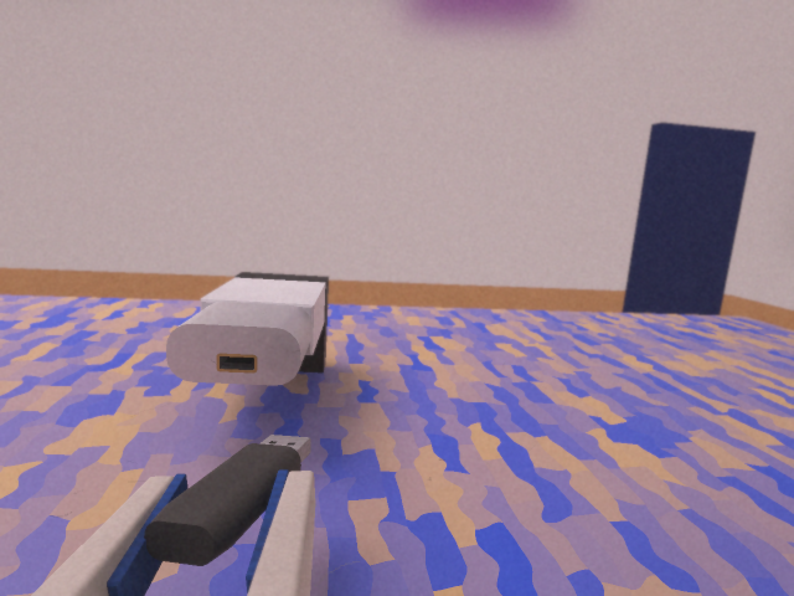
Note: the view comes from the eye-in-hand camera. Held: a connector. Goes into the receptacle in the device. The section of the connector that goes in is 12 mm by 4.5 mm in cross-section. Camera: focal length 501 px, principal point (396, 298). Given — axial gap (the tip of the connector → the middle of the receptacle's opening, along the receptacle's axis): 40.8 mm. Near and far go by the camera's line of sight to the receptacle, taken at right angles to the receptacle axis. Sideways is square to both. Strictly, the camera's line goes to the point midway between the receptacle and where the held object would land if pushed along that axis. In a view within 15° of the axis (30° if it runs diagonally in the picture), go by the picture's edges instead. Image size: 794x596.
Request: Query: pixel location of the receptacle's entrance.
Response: (236, 363)

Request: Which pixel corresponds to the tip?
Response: (290, 443)

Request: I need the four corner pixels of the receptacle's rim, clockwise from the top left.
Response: (219, 356), (254, 357), (254, 370), (219, 368)

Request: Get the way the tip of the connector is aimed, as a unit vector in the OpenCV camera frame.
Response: [0.20, -0.08, 0.98]

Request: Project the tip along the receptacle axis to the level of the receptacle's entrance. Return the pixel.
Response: (308, 388)

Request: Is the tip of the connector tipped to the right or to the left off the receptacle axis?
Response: right

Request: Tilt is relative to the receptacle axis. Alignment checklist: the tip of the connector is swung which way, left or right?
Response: right
